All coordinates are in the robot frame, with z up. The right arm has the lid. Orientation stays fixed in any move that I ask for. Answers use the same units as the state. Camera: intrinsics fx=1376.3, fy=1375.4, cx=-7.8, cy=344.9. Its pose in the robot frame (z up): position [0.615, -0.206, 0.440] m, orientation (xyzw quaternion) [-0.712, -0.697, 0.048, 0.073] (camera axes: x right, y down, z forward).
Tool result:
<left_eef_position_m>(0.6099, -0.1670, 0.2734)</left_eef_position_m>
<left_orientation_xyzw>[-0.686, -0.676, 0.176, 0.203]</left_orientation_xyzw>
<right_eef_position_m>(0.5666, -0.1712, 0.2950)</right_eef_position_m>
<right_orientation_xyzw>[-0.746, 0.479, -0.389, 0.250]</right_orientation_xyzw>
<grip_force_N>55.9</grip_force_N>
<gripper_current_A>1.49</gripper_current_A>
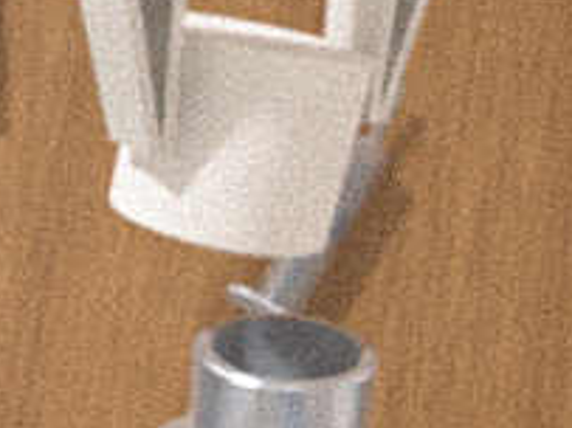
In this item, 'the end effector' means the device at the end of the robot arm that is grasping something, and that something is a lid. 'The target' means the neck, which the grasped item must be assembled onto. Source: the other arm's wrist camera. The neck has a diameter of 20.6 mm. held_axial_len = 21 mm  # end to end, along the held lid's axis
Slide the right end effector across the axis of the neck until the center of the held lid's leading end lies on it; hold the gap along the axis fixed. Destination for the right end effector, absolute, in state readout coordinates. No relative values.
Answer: (0.5711, -0.1639, 0.3014)
